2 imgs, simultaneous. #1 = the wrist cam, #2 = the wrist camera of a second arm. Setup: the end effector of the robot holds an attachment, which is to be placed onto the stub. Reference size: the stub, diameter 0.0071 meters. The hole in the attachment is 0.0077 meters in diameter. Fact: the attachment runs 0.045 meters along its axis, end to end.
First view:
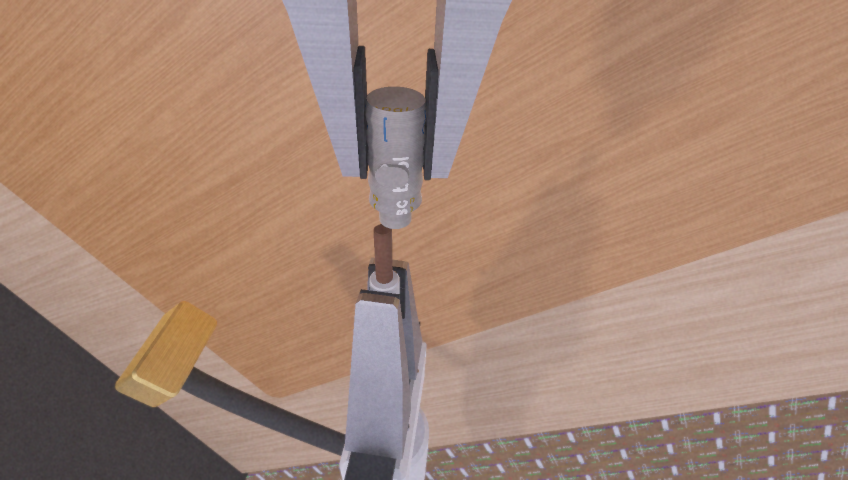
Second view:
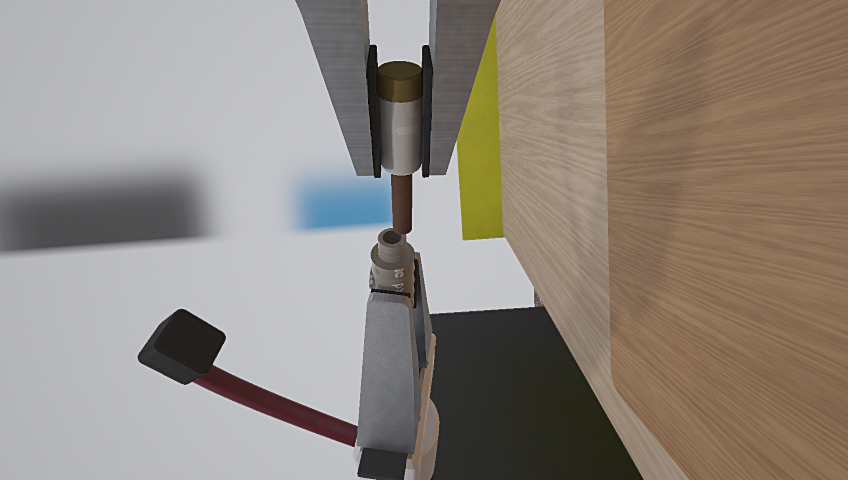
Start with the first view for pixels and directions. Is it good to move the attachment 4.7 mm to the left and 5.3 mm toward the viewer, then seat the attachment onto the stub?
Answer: No. That move goes the wrong way. Shift the attachment 4.7 mm to the left and 5.3 mm away from the viewer. Then guide it straight on.
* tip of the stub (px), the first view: (382, 229)
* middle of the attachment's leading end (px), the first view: (395, 219)
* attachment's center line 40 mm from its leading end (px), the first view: (396, 114)
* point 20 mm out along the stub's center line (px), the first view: (381, 185)
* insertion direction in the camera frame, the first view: [-0.05, 0.74, 0.67]
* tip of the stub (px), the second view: (402, 229)
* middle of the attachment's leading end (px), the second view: (392, 237)
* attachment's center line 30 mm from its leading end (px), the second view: (393, 286)
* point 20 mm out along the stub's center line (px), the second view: (403, 266)
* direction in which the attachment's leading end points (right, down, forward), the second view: [0.03, -0.73, -0.69]
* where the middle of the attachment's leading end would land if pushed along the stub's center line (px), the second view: (391, 219)
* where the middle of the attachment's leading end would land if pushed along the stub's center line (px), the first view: (395, 238)
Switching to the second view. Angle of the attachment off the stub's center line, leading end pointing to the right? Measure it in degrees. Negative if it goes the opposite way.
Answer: 0.1
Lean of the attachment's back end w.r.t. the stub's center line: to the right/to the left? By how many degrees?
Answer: left, 0.1 deg
